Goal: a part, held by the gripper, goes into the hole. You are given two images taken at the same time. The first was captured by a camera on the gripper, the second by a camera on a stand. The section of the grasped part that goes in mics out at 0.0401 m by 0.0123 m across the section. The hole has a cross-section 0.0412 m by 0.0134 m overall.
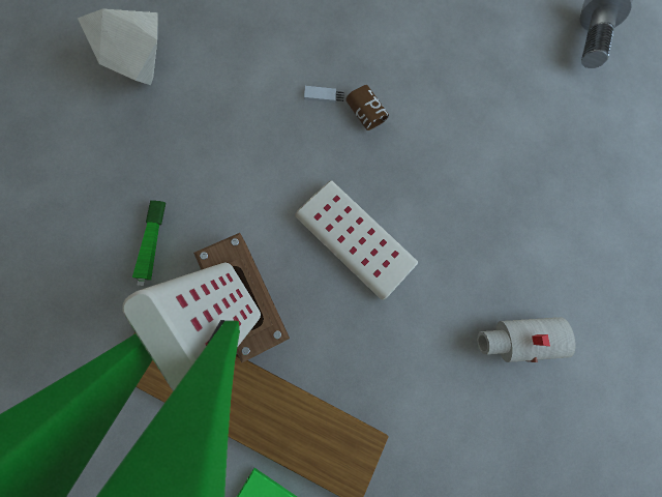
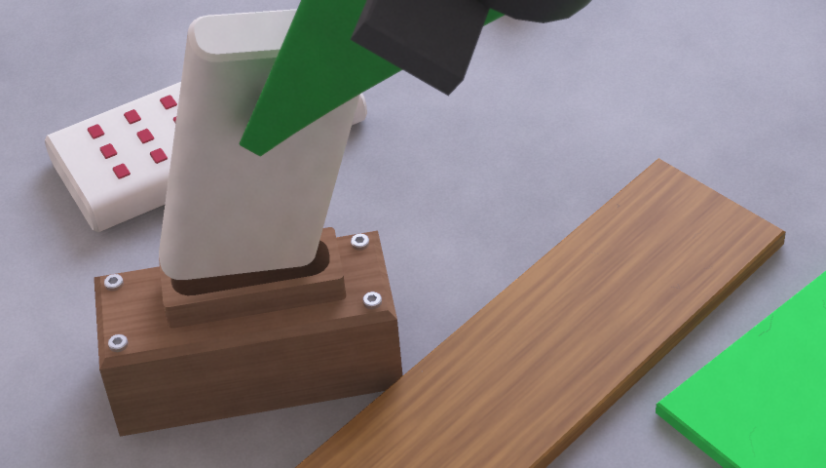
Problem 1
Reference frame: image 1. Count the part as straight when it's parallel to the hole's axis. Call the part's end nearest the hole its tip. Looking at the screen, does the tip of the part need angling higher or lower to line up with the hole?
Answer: Lower
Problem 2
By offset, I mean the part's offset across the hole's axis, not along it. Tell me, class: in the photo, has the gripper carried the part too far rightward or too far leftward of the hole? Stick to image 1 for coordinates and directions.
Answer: It has carried it too far leftward.
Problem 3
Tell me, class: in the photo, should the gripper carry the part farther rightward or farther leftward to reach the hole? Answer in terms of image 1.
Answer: It should carry it farther rightward.
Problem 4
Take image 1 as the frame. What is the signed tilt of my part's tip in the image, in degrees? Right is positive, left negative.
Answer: 6°
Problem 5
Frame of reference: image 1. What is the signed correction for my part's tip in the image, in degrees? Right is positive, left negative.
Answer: -6°
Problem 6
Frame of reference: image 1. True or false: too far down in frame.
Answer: False
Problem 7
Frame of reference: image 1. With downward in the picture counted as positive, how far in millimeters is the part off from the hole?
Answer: -1.8 mm
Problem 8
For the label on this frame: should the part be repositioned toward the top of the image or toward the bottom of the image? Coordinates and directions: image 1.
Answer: Bottom
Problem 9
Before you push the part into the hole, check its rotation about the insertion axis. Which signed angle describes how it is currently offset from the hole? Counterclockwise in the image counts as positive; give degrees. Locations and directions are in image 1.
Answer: +5°
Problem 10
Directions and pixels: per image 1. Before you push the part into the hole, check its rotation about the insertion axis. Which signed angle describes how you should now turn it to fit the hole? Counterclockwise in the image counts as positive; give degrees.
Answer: -5°
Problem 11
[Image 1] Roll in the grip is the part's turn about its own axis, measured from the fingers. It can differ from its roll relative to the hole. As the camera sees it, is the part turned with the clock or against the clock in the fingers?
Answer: against
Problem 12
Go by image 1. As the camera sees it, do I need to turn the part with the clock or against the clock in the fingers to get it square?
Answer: with
